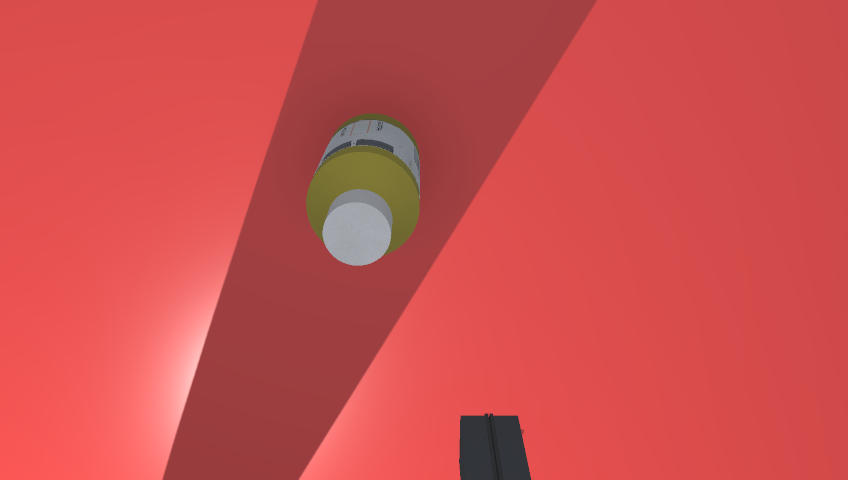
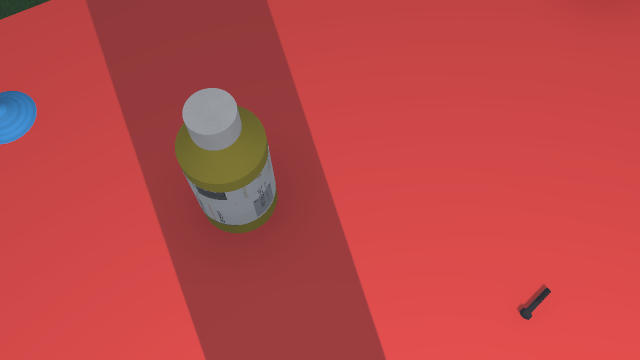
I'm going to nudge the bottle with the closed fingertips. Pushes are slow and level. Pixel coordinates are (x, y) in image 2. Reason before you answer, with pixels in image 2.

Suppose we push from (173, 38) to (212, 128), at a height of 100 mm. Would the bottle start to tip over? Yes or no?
Center of mass: (229, 167)
The push is 100 mm up, and the edge of the base is 26 mm past the center of mass.
Tipping takes table friction over about 0.3, and most tables have more.
Answer: Yes
